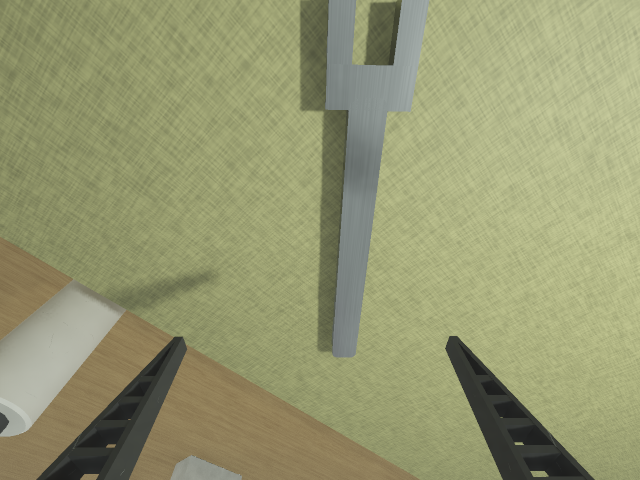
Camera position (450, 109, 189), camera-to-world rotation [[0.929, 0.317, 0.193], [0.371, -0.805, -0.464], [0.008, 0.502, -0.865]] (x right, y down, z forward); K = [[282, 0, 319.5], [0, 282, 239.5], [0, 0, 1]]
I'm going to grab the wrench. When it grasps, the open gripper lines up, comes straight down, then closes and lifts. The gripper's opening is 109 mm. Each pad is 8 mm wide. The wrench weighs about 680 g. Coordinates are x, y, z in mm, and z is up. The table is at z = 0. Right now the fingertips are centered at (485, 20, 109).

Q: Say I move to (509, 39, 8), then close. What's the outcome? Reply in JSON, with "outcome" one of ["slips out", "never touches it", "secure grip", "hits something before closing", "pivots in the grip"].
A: {"outcome": "secure grip"}

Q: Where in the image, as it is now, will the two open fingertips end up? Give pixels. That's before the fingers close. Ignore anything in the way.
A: (280, 217) and (433, 218)

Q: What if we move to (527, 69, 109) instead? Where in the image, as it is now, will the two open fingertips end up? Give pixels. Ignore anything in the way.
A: (321, 285) and (619, 285)

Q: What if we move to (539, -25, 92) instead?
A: (280, 390) and (468, 390)
